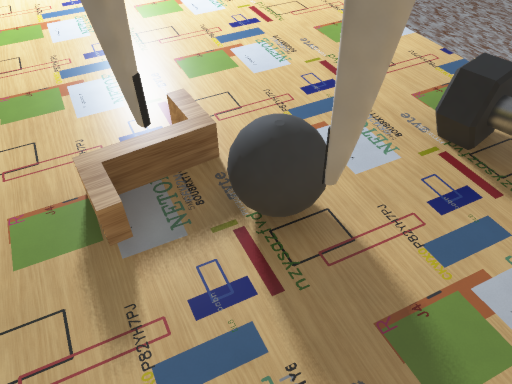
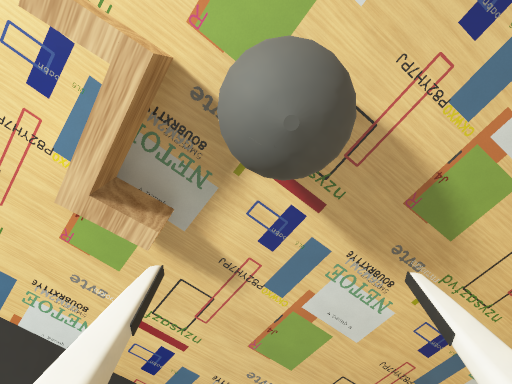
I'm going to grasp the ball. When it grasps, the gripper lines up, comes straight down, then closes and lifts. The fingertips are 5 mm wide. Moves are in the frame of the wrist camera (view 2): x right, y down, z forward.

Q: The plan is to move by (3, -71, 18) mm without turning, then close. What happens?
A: It's held firmly, and lifts cleanly.

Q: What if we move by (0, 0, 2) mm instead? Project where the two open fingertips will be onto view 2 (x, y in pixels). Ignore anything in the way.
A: (165, 268) and (403, 275)

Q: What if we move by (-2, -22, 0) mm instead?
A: (159, 214) and (401, 220)

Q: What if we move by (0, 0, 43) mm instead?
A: (189, 247) and (363, 252)
